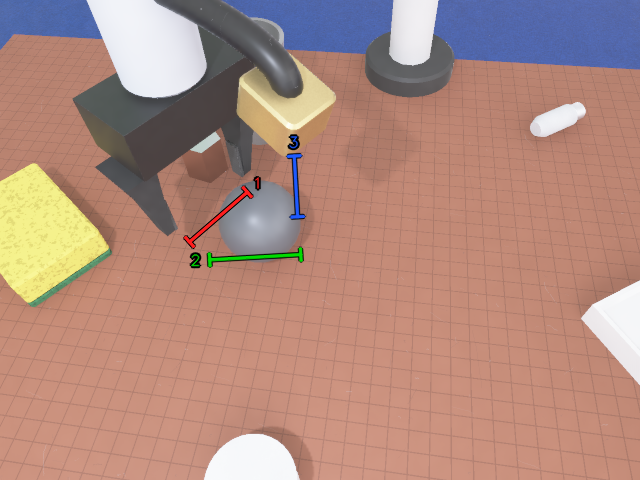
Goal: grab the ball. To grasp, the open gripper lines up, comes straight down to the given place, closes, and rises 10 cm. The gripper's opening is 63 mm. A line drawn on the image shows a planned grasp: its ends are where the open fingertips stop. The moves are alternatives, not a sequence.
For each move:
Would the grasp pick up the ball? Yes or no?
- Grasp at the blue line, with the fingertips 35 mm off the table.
No
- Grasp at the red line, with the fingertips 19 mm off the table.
No
